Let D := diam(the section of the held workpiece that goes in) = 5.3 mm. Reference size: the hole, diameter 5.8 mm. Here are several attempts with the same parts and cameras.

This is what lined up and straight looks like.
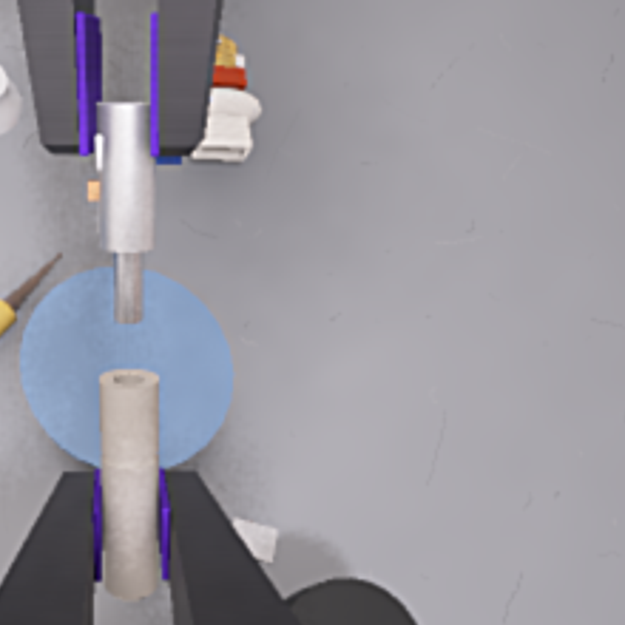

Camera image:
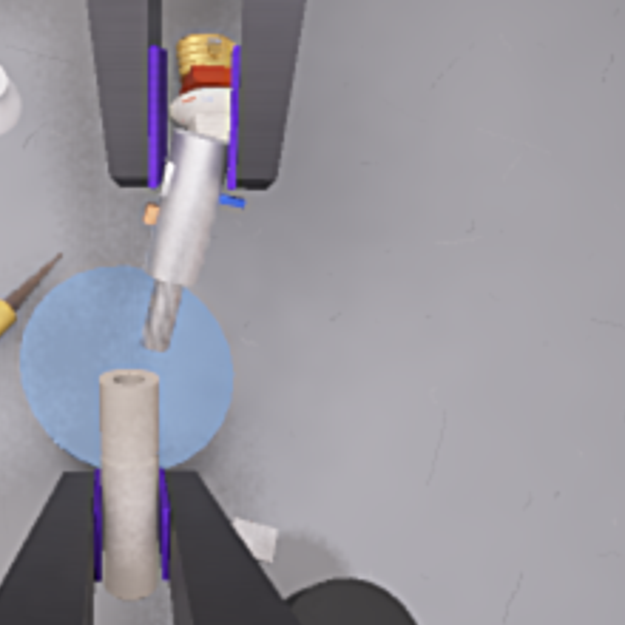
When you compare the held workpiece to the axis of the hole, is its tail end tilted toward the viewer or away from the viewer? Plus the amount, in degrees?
toward, 2 degrees

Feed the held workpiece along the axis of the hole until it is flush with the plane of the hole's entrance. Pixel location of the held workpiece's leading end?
(154, 383)

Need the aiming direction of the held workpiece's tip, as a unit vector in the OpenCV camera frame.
[-0.22, 0.90, 0.39]

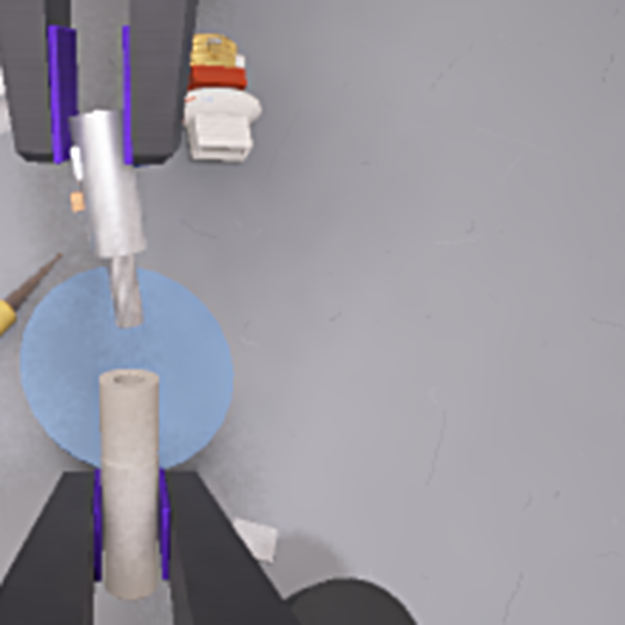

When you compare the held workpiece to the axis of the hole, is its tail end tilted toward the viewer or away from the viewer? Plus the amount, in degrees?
away, 4 degrees

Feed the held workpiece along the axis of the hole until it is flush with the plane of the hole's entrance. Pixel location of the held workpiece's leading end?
(130, 375)

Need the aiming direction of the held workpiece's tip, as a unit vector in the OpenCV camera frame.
[0.14, 0.94, 0.32]

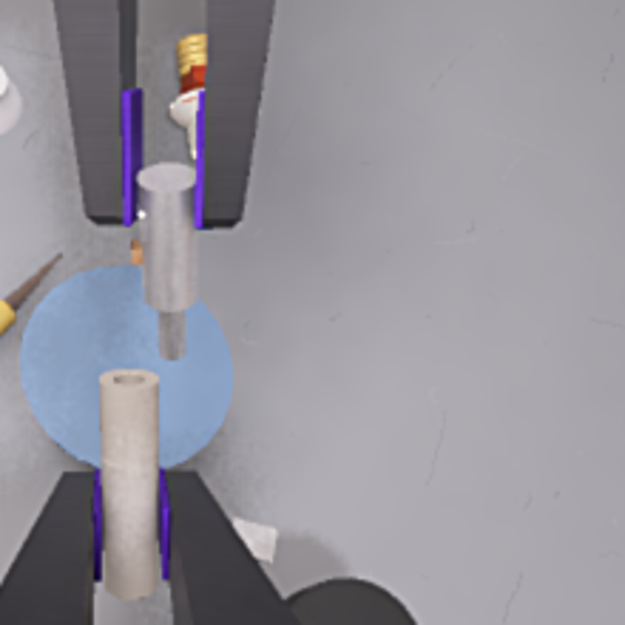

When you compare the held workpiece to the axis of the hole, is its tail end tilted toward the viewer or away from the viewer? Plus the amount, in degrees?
toward, 20 degrees

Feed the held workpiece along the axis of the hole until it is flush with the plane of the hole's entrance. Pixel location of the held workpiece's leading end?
(172, 364)

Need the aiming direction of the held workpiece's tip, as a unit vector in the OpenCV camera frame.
[0.04, 0.74, 0.67]

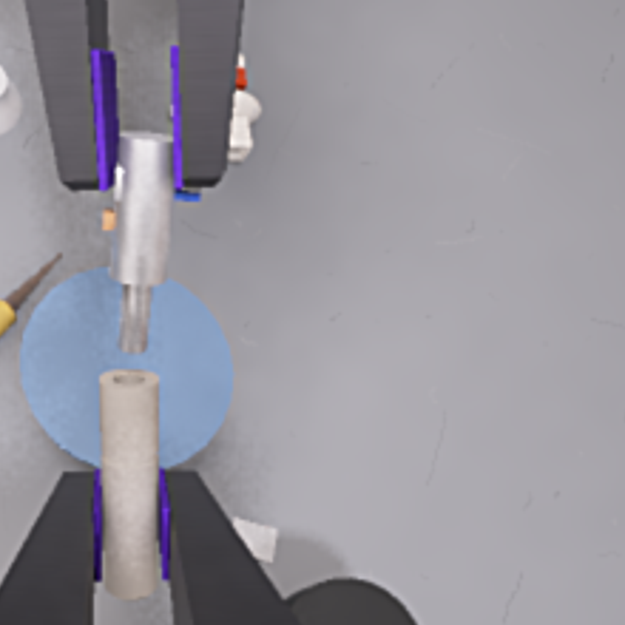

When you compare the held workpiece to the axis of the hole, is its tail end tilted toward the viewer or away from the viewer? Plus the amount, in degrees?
toward, 3 degrees

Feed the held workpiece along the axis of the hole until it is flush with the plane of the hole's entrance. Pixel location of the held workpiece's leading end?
(132, 382)

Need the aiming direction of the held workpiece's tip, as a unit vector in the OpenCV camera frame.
[-0.09, 0.90, 0.42]

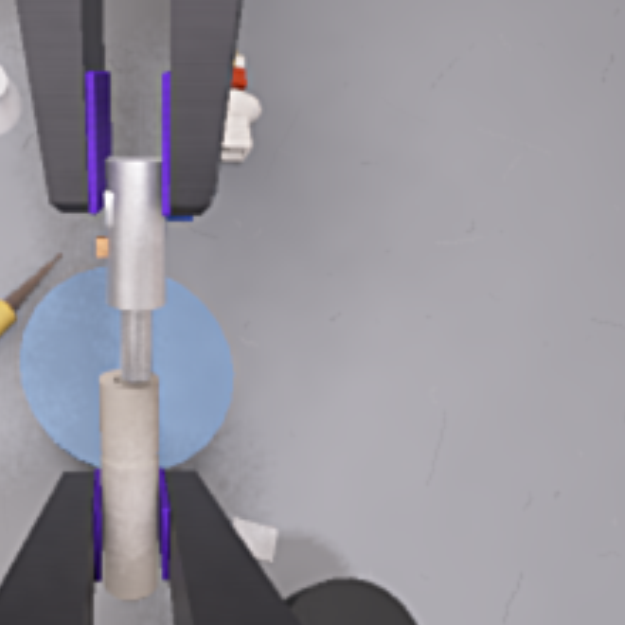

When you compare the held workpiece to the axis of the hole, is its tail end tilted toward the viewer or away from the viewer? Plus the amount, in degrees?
away, 2 degrees

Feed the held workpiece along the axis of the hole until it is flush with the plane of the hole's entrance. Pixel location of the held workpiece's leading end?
(136, 393)

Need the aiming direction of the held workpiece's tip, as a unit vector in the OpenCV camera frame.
[-0.01, 0.94, 0.35]

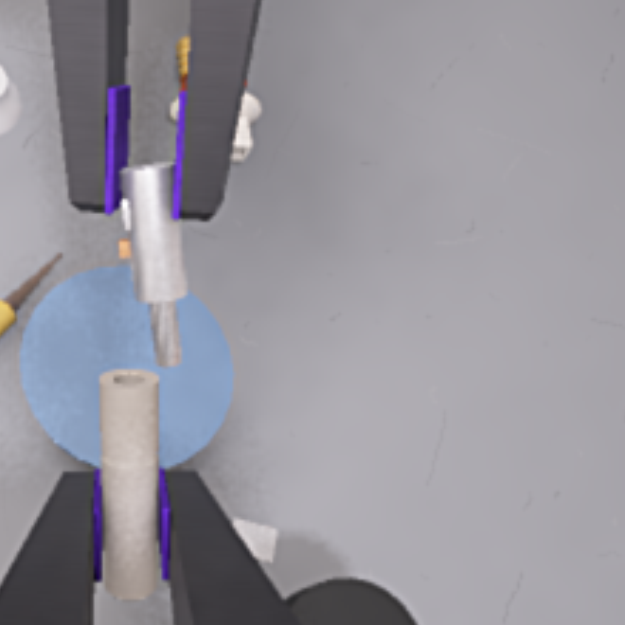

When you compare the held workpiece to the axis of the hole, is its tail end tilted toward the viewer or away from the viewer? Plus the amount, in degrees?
away, 2 degrees

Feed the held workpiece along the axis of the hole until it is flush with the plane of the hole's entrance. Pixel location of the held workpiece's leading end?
(169, 365)

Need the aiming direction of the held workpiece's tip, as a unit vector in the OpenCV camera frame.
[0.12, 0.93, 0.35]

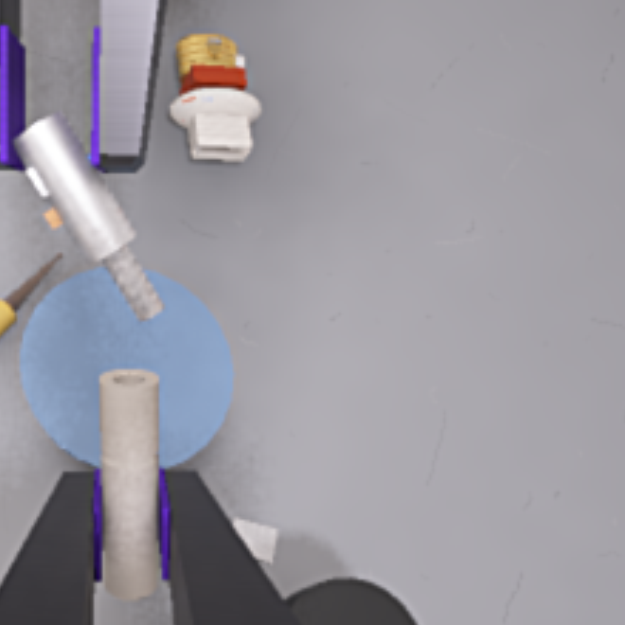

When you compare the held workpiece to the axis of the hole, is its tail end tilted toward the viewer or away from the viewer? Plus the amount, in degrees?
away, 4 degrees

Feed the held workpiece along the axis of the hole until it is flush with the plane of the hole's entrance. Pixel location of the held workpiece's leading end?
(152, 382)

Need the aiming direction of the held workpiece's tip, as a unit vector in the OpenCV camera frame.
[0.52, 0.81, 0.26]
